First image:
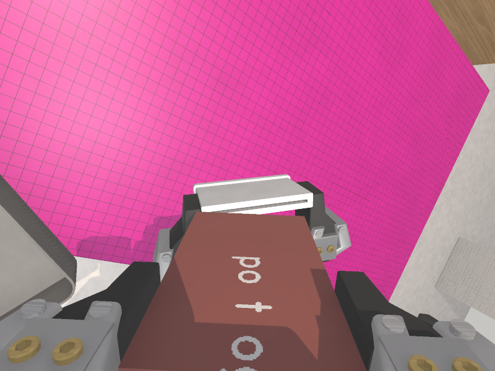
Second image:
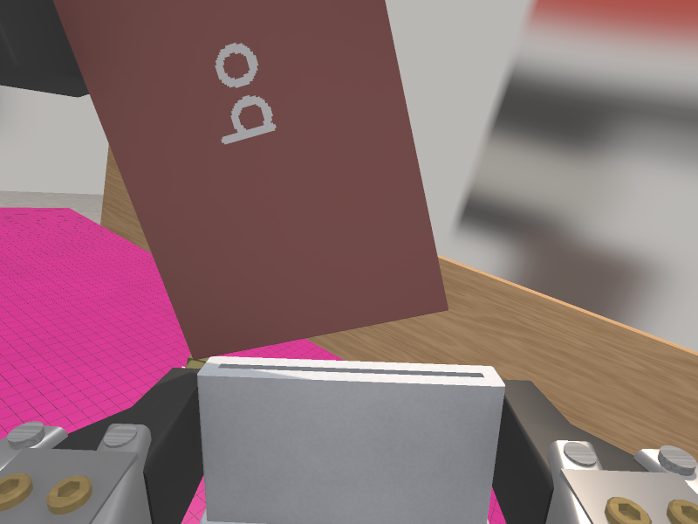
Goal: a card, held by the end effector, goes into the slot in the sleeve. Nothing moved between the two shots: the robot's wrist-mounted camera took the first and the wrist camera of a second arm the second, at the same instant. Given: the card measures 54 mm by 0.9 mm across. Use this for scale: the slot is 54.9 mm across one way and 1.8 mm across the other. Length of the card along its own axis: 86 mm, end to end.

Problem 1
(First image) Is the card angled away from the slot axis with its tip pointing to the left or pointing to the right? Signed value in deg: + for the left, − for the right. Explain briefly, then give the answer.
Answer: Tip at (250, 214)
50 mm back along its center line: (247, 274)
If it were straight, that would be at (288, 267)
The difference has a component of 39.2 px to the left
At about 2.87 px/mm, that's 39.2 / 2.87 = 13.7 mm
Its back end leans asin(13.7 / 50) = 16° that way, so its tip points to the right
Final answer: -16
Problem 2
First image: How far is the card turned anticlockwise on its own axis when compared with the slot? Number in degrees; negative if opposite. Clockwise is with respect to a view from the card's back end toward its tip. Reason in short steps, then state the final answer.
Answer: Across its tip, its midline runs from (199, 212) to (301, 216)
Matched to the slot, that would run from (199, 215) to (301, 213)
So it's rolled about 4° clockwise
Final answer: -4
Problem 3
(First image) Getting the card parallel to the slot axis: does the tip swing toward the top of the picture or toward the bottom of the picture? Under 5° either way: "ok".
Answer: ok
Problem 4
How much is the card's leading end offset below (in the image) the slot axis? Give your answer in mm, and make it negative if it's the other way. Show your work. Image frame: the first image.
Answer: Tip at (250, 214), slot at (260, 206)
Gap along the axis ≈ 7.6 mm
Pushed straight in, it lands at (246, 209)
Its miss has a component of 1.1 px toward the bottom of the picture
Scale that way ≈ 1.78 px/mm
Offset = 1.1 / 1.78 = 0.6 mm
Final answer: 0.6
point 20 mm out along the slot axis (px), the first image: (272, 221)
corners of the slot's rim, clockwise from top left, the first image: (209, 211), (306, 199), (306, 202), (209, 215)
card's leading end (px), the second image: (315, 335)
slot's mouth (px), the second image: (350, 370)
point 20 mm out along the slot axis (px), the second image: (353, 277)
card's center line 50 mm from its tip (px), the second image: (237, 76)
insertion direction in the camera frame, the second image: [-0.03, 0.97, 0.24]
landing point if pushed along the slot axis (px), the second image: (314, 369)
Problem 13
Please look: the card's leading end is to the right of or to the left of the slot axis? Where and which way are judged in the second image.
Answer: left
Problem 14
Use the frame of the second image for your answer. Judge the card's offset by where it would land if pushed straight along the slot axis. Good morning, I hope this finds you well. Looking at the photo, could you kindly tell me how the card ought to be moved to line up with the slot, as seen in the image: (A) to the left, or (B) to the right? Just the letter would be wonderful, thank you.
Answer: B
